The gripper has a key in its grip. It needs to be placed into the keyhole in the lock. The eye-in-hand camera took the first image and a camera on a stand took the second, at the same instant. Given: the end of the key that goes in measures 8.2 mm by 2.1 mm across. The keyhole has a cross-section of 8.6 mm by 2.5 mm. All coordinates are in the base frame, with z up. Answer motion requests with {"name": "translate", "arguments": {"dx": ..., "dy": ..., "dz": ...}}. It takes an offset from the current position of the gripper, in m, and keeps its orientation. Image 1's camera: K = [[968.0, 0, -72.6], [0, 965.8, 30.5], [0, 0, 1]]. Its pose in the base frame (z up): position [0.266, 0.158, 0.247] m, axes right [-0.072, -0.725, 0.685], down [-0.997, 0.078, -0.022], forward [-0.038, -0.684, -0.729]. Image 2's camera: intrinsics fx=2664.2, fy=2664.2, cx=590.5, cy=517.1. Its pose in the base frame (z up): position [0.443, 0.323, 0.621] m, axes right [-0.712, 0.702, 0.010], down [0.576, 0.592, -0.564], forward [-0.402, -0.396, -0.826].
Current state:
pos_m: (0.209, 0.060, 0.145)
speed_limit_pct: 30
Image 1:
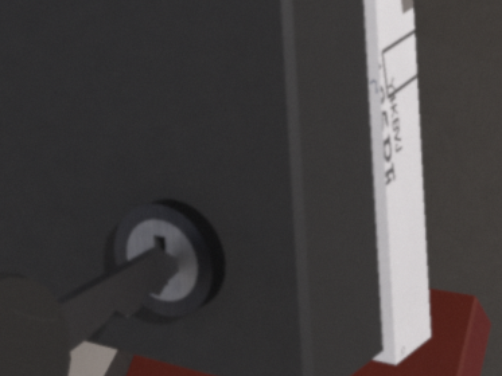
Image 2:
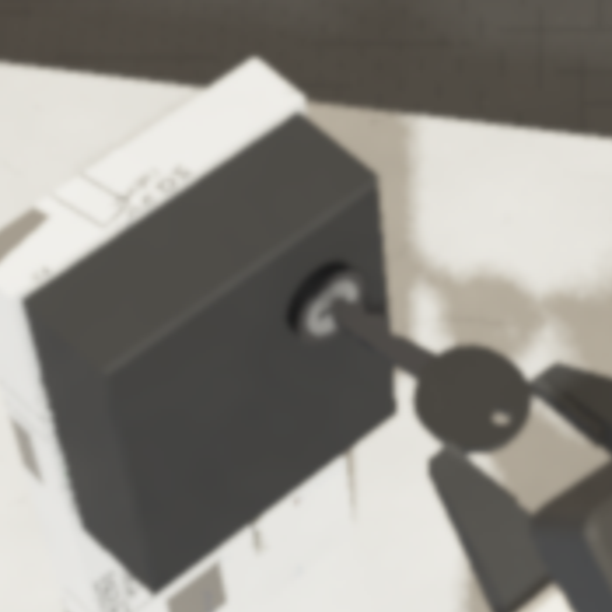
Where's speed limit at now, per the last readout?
30%
